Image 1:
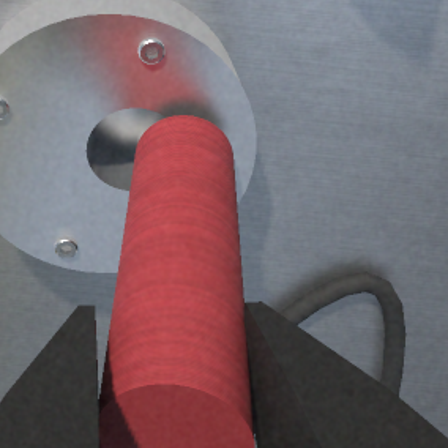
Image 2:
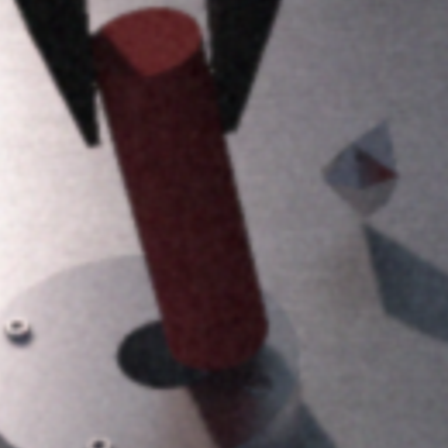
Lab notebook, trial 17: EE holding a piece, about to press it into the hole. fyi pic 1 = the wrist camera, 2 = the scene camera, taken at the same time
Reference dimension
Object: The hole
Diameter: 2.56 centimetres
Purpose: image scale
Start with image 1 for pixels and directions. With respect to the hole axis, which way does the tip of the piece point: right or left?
right
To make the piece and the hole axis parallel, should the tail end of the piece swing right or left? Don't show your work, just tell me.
right
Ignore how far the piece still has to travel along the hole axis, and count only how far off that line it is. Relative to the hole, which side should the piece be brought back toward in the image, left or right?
Left
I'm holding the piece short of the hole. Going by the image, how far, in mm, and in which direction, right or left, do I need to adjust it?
12.5 mm, left
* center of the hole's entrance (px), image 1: (134, 150)
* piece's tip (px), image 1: (183, 158)
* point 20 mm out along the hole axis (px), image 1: (139, 191)
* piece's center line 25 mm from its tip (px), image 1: (181, 212)
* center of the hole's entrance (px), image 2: (168, 353)
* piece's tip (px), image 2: (218, 333)
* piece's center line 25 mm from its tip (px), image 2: (199, 259)
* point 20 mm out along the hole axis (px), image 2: (163, 293)
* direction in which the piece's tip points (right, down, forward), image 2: [0.09, 0.72, 0.69]
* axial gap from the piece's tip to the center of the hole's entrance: 4.7 mm
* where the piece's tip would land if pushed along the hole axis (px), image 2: (219, 347)
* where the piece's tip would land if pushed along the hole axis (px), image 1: (181, 149)
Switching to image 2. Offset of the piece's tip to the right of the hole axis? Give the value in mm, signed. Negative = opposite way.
12.7
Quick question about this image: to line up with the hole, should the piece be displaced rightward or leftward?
It should be displaced leftward.
